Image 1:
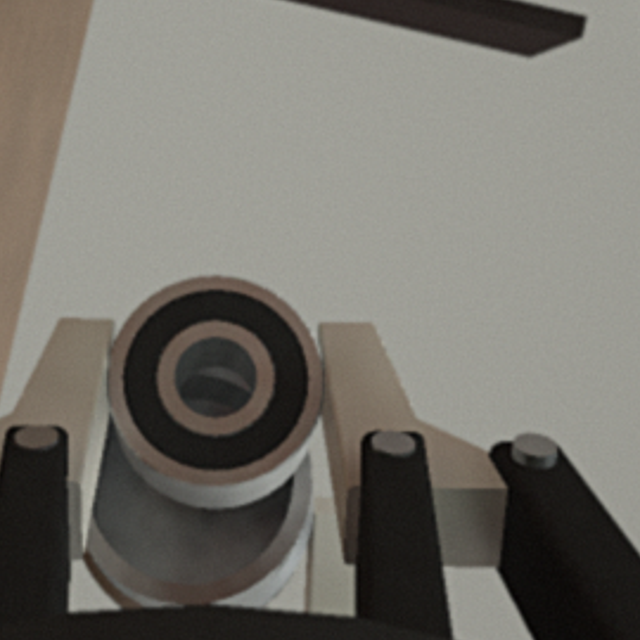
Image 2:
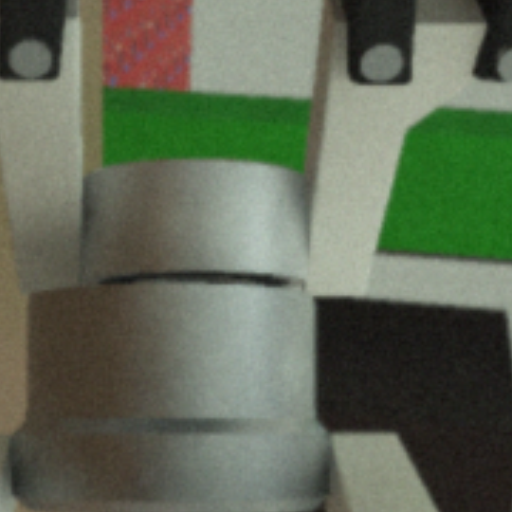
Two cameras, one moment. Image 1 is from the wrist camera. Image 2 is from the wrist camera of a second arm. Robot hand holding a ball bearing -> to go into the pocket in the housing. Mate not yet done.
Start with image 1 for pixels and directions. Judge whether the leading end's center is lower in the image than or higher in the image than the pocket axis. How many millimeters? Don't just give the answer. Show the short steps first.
Leading end at [215, 404], pocket at [190, 474]
Gap along the axis ≈ 2.7 mm
Pushed straight in, it lands at [215, 409]
Its miss has a component of 65.3 px toward the top of the picture
Scale that way ≈ 7.28 px/mm
Offset = 65.3 / 7.28 = 9.0 mm
=> 9.0 mm higher
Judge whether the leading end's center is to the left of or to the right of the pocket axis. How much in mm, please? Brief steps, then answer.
Leading end at [215, 404], pocket at [190, 474]
Gap along the axis ≈ 2.7 mm
Pushed straight in, it lands at [215, 409]
Its miss has a component of 24.7 px to the right
Scale that way ≈ 7.27 px/mm
Offset = 24.7 / 7.27 = 3.4 mm
=> 3.4 mm right
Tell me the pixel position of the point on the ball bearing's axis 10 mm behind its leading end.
[215, 383]
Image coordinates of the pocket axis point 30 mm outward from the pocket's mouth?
[186, 417]
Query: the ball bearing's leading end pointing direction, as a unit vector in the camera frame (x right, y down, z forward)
[0.00, 0.46, 0.89]
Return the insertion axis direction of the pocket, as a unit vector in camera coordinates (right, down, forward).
[0.00, 0.46, 0.89]
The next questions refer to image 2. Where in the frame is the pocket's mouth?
[170, 298]
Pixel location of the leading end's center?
[193, 283]
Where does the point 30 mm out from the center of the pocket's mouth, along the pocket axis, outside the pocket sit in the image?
[170, 47]
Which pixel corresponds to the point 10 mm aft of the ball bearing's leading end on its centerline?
[193, 203]
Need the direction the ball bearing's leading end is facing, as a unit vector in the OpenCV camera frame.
[0.00, 0.99, -0.12]
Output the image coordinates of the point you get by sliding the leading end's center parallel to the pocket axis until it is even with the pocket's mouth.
[193, 305]
